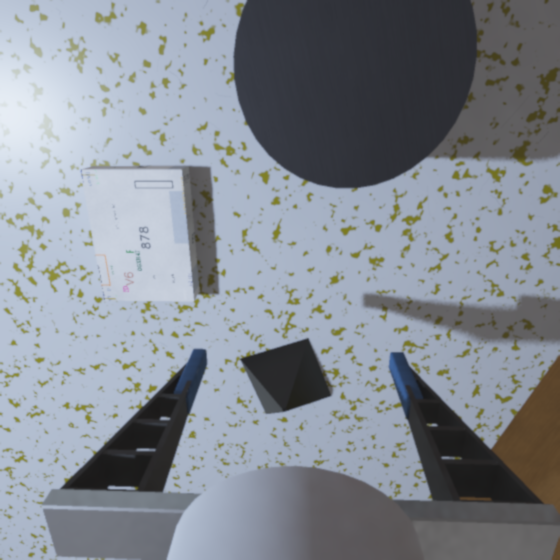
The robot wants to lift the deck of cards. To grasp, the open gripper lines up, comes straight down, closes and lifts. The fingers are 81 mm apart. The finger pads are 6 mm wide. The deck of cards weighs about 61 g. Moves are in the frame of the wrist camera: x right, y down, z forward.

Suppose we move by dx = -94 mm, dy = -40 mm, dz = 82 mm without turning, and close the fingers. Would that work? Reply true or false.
true

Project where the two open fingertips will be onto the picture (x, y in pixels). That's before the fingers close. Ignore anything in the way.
(83, 272) and (208, 273)

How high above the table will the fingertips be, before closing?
7 mm
